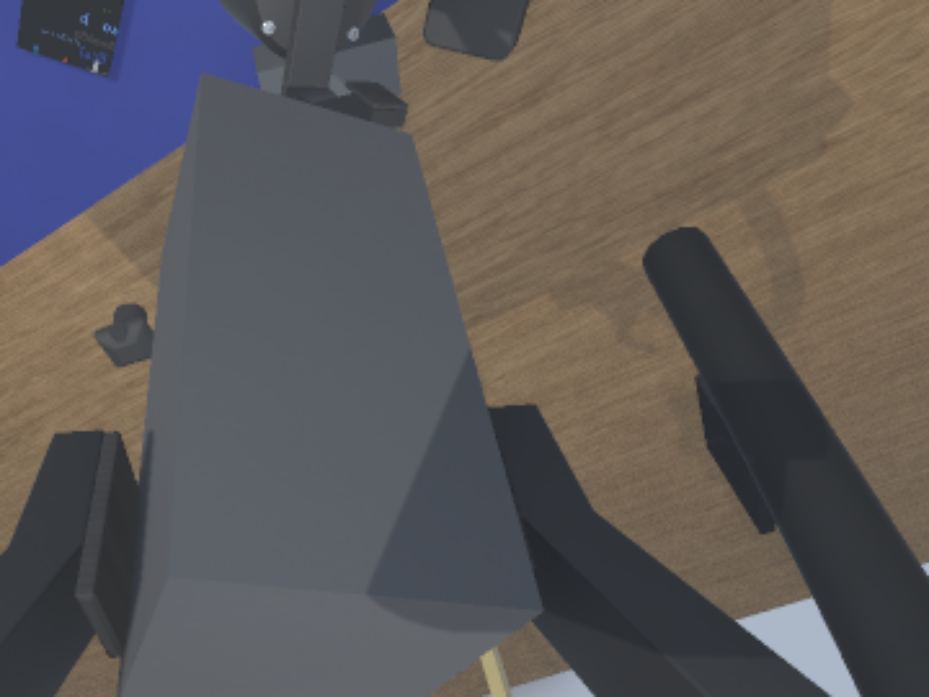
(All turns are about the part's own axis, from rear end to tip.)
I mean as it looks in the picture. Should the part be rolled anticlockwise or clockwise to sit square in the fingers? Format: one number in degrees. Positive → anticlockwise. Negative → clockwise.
+20
